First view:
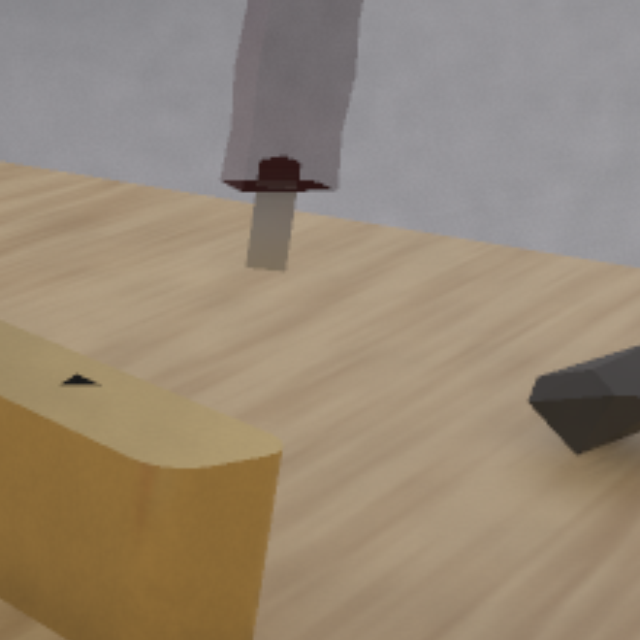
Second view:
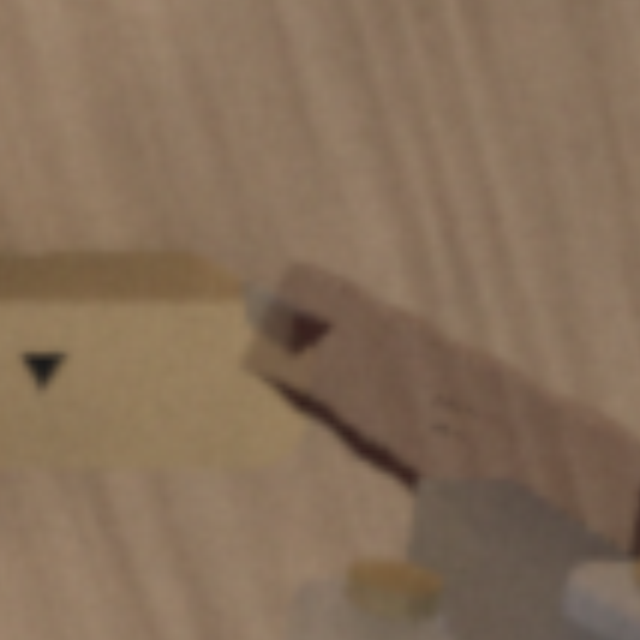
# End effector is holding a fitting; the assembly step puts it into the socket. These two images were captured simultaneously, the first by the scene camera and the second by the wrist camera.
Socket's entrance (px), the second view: (43, 367)
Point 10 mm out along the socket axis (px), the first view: (88, 302)
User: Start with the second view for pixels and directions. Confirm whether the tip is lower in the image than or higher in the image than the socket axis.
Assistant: Higher
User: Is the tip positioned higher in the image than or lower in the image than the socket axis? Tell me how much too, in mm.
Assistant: Higher, 13 mm
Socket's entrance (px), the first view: (80, 381)
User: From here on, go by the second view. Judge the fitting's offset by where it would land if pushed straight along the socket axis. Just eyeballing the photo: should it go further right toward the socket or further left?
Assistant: It should go further left.
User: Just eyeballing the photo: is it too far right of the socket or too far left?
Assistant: It's too far right.
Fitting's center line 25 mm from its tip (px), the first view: (298, 45)
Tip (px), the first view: (266, 267)
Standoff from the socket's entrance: 17 mm
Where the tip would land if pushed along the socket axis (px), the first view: (246, 405)
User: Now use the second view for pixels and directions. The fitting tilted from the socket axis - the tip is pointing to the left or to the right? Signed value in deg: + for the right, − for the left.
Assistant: 0
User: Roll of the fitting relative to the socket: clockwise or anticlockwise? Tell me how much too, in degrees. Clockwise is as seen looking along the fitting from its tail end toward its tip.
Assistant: Can't tell exactly from this view: probably between 28° clockwise and 0°. A closer look or another angle would help.
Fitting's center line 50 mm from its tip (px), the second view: (535, 476)
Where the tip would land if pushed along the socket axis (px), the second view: (195, 262)
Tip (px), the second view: (256, 299)
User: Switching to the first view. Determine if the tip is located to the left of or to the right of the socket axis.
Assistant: Right
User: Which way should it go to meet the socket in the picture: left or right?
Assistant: Left
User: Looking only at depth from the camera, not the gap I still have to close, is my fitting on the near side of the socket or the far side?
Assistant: It's on the near side.
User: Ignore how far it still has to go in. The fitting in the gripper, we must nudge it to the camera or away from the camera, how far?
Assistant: Away from the camera, 4 mm.
